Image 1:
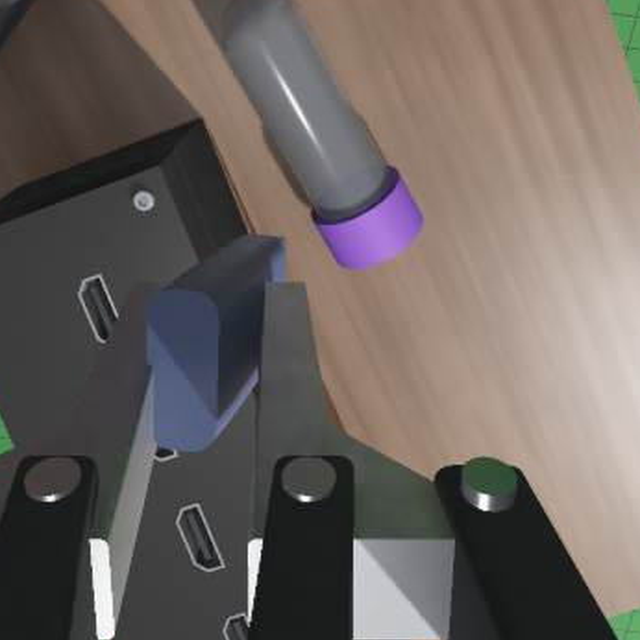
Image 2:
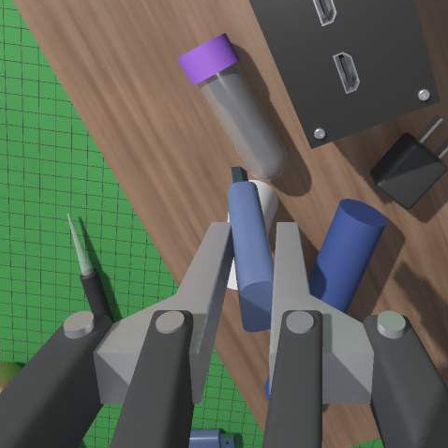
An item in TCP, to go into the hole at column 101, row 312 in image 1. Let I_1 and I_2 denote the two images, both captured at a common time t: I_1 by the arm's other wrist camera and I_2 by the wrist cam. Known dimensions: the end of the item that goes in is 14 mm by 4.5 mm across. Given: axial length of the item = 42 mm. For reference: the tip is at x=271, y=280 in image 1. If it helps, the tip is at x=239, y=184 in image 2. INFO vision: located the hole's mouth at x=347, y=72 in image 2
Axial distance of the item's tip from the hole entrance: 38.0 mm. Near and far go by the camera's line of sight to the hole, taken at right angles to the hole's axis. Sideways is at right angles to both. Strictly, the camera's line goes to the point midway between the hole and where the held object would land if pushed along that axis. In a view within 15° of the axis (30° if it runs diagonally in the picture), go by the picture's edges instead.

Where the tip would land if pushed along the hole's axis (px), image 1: x=285, y=210
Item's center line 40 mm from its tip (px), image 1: x=187, y=364

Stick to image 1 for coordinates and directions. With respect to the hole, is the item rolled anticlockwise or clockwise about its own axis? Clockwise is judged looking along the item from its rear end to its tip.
Clockwise

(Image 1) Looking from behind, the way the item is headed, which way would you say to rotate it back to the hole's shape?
Counterclockwise.

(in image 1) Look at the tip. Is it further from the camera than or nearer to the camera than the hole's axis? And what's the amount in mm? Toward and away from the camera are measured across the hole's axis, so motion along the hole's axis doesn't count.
Nearer, 37.2 mm

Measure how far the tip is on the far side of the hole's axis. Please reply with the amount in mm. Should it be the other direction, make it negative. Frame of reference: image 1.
-37.2
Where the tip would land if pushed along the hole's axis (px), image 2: x=244, y=130
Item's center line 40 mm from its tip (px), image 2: x=258, y=300

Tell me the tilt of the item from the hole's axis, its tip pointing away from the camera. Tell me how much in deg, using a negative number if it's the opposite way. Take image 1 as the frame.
3.1

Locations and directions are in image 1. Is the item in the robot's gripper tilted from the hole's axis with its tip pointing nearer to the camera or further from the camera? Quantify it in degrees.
Further, 3.1 degrees
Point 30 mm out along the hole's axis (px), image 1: x=52, y=383

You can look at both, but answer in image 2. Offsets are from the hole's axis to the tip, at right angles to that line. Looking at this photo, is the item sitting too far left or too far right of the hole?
It's sitting too far left.

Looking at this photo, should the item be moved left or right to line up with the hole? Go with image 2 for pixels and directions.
It should be moved right.

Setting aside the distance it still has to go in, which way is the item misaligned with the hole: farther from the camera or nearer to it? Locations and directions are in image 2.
Farther

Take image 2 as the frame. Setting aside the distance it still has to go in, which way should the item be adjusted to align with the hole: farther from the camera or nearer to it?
Nearer
